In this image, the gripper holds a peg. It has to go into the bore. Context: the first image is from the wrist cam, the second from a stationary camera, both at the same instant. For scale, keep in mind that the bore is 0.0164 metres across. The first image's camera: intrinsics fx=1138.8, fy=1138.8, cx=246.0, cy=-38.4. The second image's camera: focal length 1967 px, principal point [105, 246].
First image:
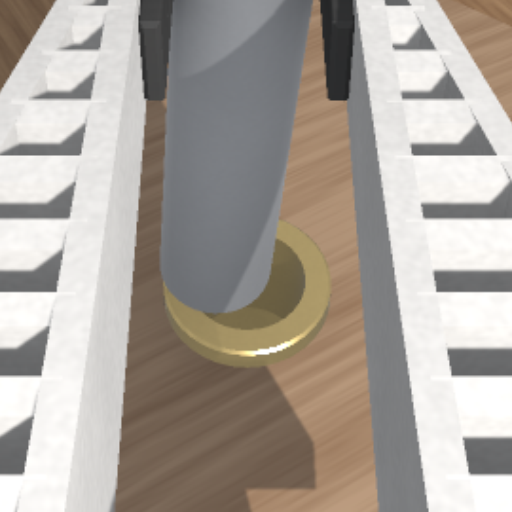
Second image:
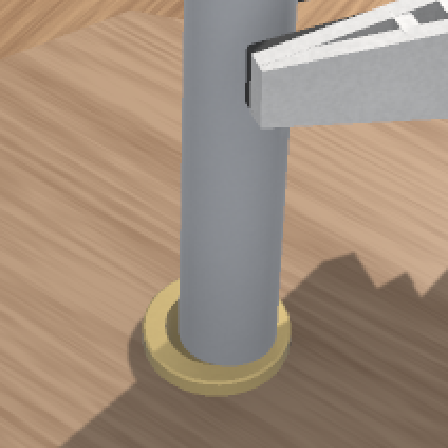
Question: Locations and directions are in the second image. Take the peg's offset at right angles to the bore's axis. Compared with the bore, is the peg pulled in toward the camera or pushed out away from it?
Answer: Pulled in

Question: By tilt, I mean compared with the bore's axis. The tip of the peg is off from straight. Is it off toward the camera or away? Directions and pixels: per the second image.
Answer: toward

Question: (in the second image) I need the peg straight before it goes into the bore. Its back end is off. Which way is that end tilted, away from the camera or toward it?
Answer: Away from the camera.
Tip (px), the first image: [215, 263]
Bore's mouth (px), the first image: [247, 278]
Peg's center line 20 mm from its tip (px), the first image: [224, 174]
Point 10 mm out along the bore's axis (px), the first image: [247, 234]
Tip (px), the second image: [227, 330]
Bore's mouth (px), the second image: [216, 324]
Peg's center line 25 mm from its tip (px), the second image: [232, 210]
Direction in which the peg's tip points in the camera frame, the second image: [0.01, 0.74, 0.68]
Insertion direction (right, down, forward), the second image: [0.03, 0.68, 0.74]
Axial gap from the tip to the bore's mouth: 3.4 mm
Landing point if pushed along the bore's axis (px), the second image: [227, 344]
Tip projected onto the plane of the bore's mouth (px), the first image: [215, 278]

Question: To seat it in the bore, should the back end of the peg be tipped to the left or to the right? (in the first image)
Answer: left

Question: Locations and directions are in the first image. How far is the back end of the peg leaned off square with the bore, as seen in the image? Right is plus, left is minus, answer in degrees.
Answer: 4°
